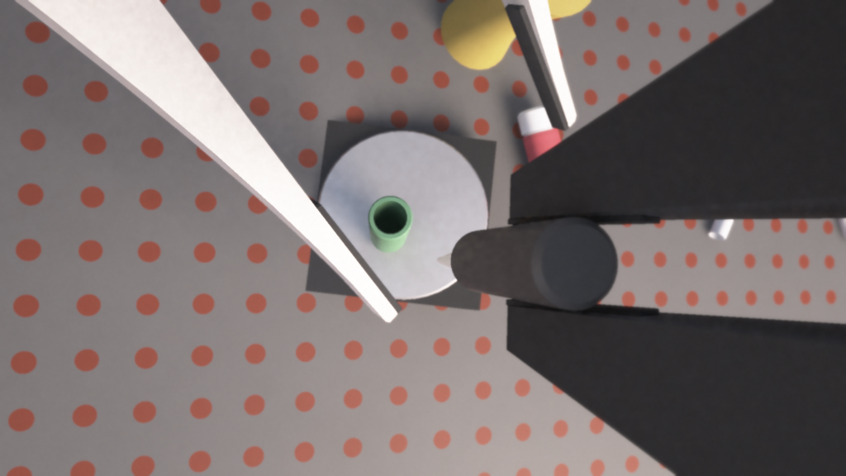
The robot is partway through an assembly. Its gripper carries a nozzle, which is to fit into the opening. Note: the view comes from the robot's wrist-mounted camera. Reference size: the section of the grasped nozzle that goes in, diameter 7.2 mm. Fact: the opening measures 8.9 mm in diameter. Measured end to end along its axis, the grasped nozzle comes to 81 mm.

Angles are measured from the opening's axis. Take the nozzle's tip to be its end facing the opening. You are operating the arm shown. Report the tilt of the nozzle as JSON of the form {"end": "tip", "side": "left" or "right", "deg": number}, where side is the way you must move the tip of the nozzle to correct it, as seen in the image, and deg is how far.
{"end": "tip", "side": "right", "deg": 8}

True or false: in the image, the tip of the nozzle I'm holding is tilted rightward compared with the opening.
False

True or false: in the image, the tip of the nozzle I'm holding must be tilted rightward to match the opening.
True

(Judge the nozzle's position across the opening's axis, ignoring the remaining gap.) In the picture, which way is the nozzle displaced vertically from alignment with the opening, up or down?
Down

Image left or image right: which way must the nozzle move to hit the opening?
Image left

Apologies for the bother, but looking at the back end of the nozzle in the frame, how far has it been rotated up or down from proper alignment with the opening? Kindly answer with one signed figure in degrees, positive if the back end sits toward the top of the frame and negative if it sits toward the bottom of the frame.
-4°

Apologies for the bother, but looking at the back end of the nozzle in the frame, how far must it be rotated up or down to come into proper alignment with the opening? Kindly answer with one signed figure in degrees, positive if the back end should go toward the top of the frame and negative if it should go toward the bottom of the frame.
+4°
